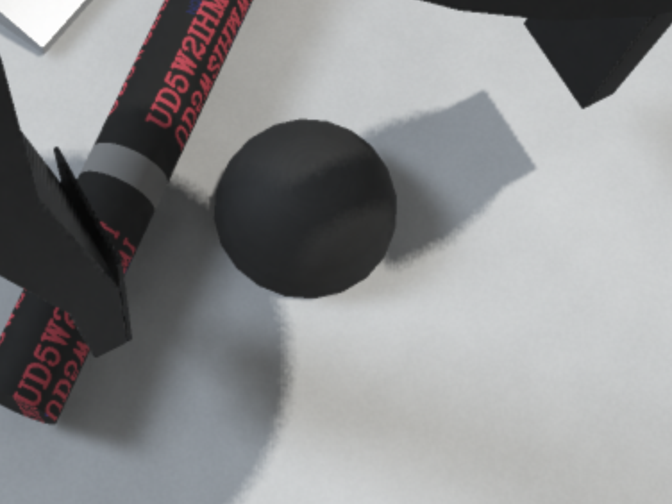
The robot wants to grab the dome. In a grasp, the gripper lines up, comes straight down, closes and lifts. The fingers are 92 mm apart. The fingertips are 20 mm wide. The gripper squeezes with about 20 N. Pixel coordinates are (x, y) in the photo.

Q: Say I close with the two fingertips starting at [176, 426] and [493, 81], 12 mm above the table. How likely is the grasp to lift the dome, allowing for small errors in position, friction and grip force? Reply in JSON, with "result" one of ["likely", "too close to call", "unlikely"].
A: {"result": "too close to call"}
